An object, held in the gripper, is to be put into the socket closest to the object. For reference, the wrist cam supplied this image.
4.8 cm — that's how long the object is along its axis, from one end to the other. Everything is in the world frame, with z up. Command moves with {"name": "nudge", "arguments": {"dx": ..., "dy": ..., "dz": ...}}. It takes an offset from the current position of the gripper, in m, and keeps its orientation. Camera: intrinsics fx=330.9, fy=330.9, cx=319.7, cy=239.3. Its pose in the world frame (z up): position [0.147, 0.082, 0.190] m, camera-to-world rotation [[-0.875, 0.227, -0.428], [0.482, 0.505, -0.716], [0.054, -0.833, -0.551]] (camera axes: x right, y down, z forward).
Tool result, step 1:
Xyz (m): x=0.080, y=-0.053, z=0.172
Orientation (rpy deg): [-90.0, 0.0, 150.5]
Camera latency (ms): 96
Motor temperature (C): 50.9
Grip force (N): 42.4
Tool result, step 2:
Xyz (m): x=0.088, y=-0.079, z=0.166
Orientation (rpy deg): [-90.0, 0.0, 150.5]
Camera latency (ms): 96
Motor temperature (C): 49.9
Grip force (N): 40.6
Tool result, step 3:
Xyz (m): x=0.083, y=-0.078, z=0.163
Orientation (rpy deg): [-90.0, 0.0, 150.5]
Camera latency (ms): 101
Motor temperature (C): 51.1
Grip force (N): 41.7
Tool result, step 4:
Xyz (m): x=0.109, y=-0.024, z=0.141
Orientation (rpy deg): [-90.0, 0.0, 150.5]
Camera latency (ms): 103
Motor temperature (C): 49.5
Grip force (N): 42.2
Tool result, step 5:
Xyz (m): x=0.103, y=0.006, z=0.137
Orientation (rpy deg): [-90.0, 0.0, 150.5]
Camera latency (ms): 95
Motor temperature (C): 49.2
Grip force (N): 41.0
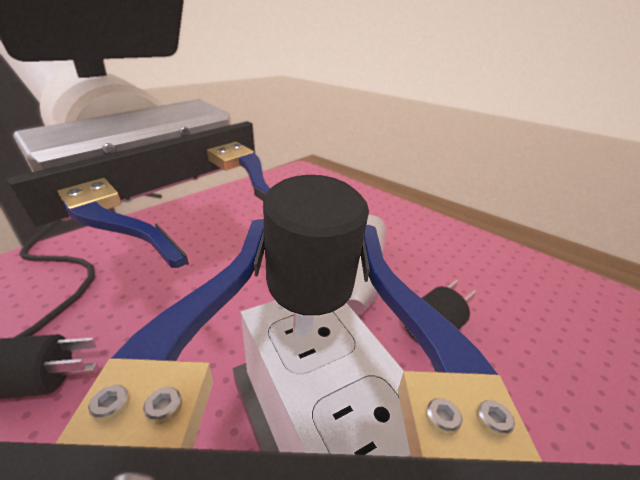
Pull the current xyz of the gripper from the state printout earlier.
x=0.103, y=0.006, z=0.137
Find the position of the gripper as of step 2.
x=0.088, y=-0.079, z=0.166
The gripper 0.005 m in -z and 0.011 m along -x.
{"name": "nudge", "arguments": {"dx": -0.011, "dy": 0.000, "dz": -0.005}}
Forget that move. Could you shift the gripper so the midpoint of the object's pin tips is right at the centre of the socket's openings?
{"name": "nudge", "arguments": {"dx": -0.005, "dy": -0.006, "dz": -0.020}}
